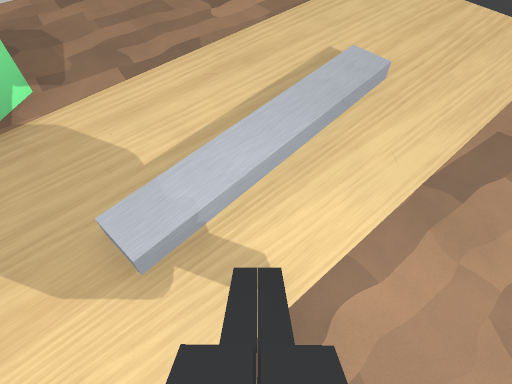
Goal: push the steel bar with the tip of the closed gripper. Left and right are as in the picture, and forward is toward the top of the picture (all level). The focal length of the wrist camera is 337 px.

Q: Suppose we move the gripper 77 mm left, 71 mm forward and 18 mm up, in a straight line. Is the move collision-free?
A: No

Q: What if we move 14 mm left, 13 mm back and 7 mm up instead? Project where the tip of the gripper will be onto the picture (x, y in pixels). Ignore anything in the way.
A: [225, 300]
